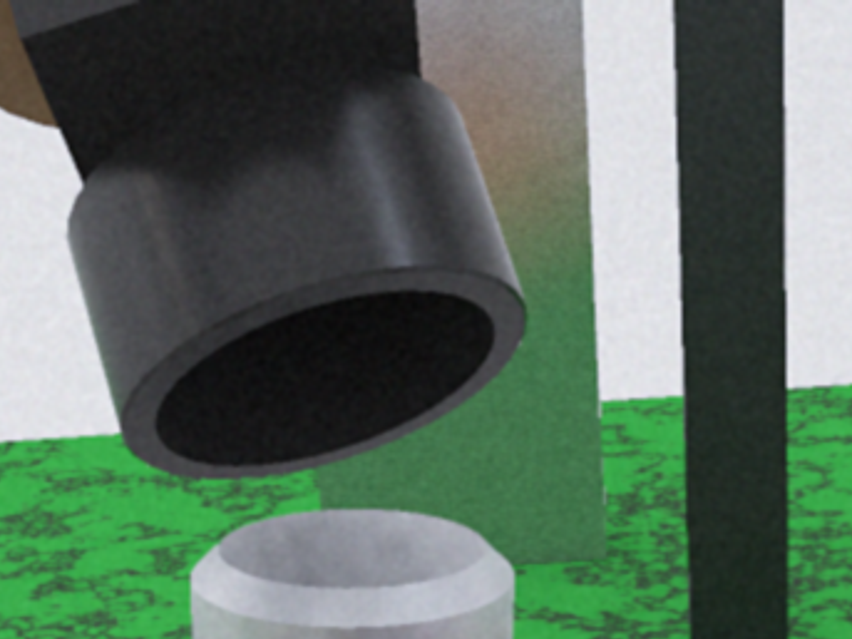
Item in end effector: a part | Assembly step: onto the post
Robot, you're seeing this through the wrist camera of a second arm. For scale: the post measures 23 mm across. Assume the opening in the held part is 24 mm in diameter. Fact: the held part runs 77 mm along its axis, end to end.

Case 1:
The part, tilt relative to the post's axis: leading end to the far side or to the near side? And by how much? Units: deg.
37° to the near side
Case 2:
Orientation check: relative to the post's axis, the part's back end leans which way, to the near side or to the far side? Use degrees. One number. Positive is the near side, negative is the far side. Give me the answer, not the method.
-37
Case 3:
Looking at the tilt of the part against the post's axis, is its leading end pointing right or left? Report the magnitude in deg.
16° right
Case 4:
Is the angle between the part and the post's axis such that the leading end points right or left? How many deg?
16° right
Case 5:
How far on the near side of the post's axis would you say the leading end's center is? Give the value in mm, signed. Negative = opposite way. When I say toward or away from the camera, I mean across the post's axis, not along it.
+1.1
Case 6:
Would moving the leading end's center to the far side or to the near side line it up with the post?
Far side
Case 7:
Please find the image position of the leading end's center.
(326, 384)
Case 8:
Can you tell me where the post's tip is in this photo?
(351, 546)
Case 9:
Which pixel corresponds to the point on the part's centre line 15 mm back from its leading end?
(266, 194)
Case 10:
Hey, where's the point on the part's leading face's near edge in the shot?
(278, 299)
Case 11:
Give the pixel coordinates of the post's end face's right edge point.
(485, 545)
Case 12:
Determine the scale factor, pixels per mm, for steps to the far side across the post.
4.2
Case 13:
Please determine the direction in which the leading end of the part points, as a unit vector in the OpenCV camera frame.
[0.27, 0.93, -0.24]
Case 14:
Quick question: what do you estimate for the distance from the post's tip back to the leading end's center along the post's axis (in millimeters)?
11.8
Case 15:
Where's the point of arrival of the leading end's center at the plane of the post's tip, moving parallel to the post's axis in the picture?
(327, 551)
